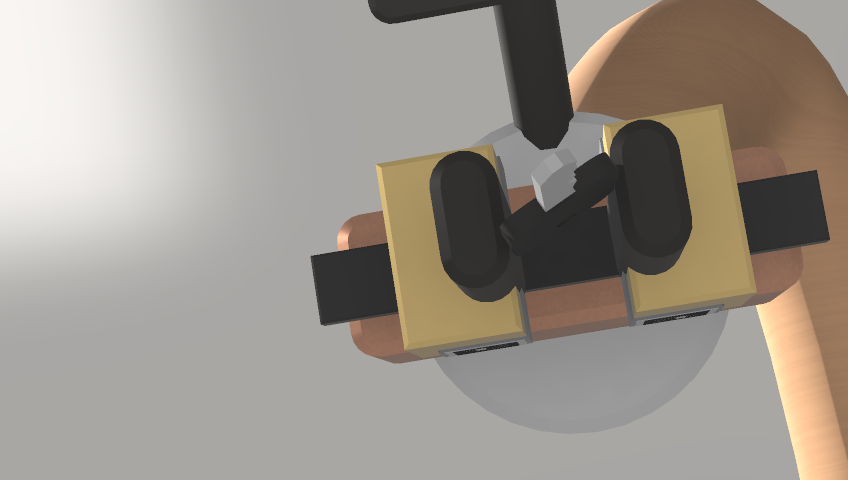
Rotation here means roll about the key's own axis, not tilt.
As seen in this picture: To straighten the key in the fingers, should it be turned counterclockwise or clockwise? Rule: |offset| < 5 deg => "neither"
clockwise
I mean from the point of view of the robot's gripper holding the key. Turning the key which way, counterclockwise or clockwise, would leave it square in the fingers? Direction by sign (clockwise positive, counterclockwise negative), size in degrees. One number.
-26
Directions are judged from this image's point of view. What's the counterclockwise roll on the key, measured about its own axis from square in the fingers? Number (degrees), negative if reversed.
26
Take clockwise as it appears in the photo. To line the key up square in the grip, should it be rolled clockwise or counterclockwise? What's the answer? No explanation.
clockwise
